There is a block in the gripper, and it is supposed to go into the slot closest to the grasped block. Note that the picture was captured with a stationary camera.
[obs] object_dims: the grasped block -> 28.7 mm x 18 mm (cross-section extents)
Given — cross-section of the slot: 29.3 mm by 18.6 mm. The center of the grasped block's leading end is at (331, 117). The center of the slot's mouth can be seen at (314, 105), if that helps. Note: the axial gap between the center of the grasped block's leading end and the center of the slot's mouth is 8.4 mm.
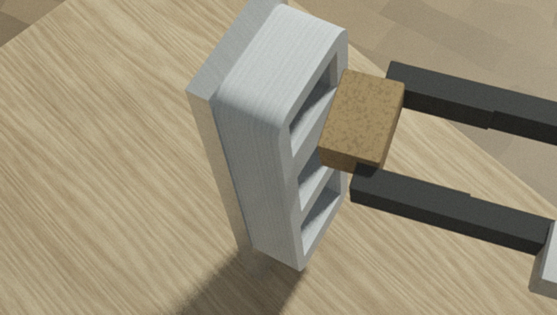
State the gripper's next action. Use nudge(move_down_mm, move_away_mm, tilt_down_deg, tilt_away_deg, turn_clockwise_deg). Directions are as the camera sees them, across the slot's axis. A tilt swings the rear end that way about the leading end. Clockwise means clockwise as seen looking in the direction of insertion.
nudge(-1.4, 4.5, 9, -5, 7)
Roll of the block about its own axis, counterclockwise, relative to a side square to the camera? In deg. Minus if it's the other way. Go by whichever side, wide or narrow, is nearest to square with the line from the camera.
-22
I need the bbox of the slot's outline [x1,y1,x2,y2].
[291, 57, 335, 151]
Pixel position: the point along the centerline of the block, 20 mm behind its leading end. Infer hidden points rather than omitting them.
(389, 132)
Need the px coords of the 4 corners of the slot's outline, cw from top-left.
(334, 57), (335, 87), (295, 151), (291, 124)
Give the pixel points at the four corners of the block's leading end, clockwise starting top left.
(343, 69), (344, 92), (320, 162), (317, 144)
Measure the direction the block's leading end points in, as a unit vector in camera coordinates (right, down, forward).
[-0.94, -0.27, 0.22]
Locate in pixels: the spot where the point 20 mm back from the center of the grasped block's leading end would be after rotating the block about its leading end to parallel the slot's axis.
(385, 141)
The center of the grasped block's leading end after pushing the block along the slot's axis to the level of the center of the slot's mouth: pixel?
(309, 107)
